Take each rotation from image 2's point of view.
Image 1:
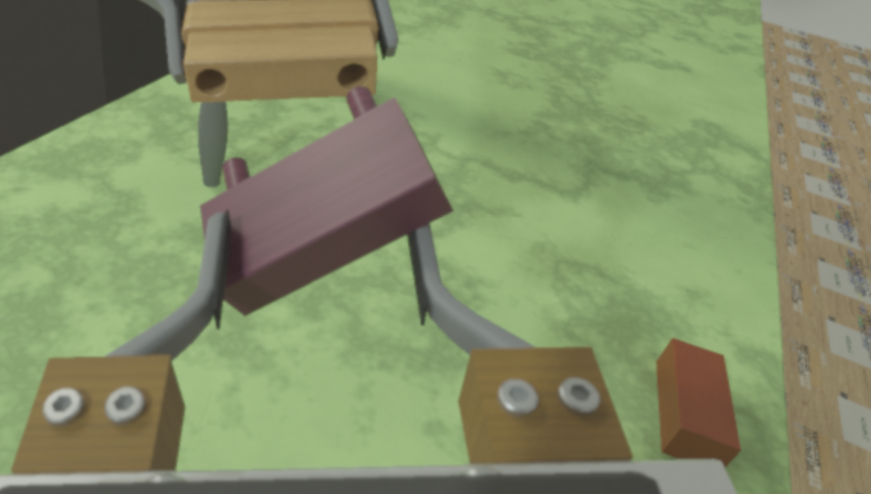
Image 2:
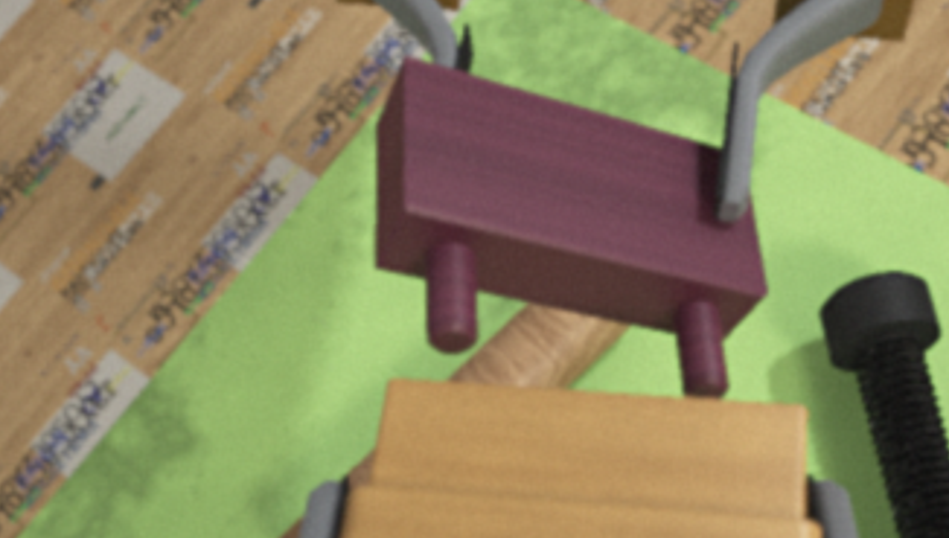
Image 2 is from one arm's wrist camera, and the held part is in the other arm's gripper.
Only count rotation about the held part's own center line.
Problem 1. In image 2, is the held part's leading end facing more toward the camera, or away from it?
Toward
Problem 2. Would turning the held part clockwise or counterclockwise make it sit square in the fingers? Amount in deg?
27° counterclockwise
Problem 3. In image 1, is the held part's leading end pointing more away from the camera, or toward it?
Away
